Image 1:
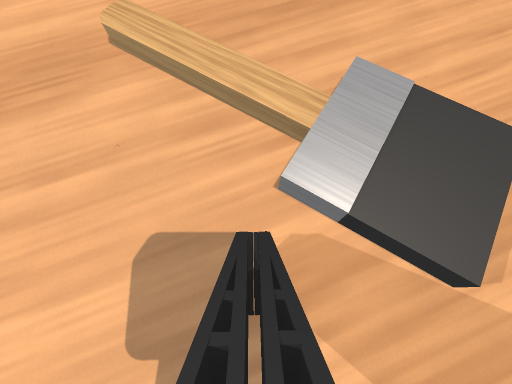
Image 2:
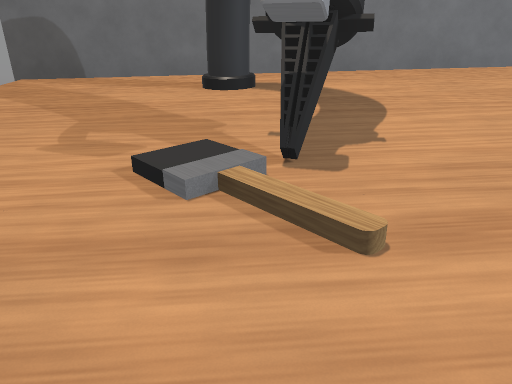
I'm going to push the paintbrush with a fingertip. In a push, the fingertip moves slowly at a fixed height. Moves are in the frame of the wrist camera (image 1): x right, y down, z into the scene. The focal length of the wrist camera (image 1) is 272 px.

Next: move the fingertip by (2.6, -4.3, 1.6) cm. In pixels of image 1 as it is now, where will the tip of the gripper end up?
(319, 134)

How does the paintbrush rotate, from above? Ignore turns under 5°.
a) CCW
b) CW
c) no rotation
c

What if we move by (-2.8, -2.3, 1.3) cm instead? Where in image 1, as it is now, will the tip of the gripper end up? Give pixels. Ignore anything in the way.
(180, 185)
